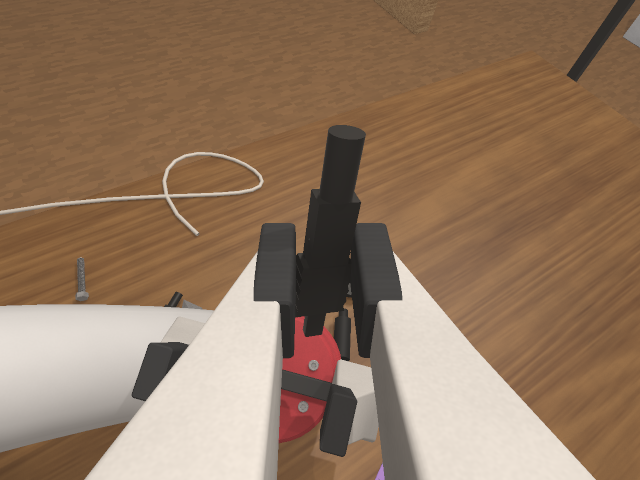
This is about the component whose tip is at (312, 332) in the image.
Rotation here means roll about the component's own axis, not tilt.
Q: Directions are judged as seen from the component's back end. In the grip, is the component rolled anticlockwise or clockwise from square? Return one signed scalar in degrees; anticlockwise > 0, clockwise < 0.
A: 15
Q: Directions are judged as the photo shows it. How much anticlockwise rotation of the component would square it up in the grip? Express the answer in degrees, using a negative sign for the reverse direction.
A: -15
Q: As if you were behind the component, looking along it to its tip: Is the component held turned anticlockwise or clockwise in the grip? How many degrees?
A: anticlockwise, 15 degrees
